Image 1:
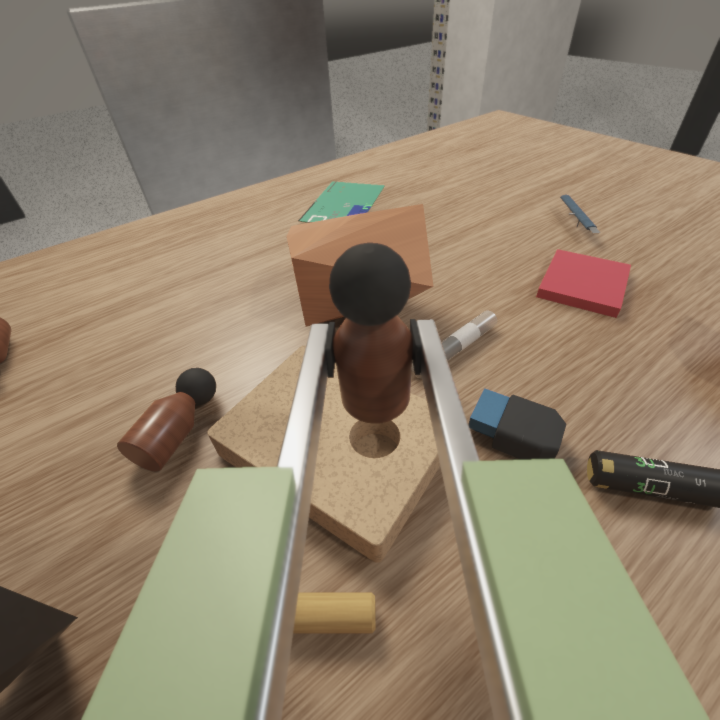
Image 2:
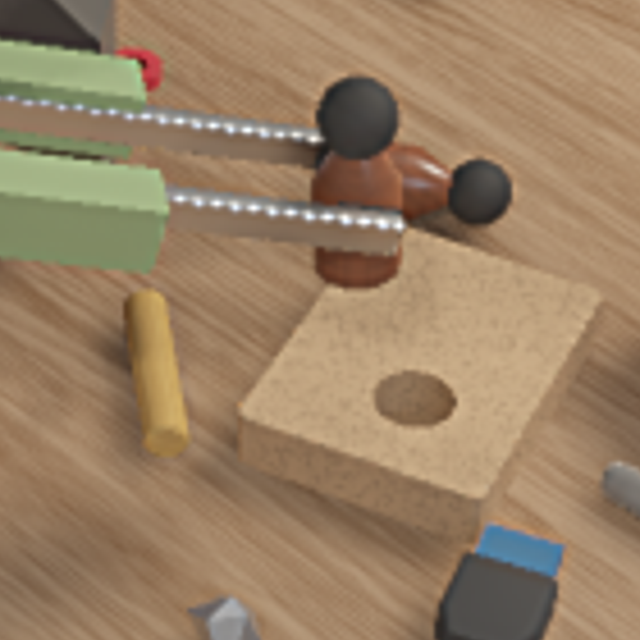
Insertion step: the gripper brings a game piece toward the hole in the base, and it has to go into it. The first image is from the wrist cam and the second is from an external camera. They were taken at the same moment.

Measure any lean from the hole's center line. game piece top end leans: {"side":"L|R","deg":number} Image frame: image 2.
{"side":"L","deg":3}
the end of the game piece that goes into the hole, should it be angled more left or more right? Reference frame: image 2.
left
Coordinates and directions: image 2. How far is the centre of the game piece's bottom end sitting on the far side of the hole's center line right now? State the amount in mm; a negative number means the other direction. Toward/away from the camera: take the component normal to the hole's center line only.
-5
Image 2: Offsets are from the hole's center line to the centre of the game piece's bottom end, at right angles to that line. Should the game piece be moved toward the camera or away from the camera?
away from the camera
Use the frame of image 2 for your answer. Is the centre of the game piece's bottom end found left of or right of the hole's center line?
Left
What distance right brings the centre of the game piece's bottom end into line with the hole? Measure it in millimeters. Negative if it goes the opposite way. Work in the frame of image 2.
17
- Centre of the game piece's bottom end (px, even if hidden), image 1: (375, 395)
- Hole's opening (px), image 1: (374, 435)
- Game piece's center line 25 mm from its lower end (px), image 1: (372, 338)
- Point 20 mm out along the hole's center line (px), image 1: (373, 406)
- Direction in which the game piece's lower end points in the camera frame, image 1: [0.06, 0.67, 0.74]
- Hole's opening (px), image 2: (414, 399)
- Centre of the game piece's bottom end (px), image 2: (356, 263)
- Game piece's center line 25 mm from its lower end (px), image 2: (357, 180)
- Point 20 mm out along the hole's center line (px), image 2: (420, 340)
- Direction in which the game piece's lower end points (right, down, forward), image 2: [-0.03, 0.70, 0.71]
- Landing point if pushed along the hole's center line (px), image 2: (346, 407)
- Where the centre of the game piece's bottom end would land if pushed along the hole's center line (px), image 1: (378, 473)
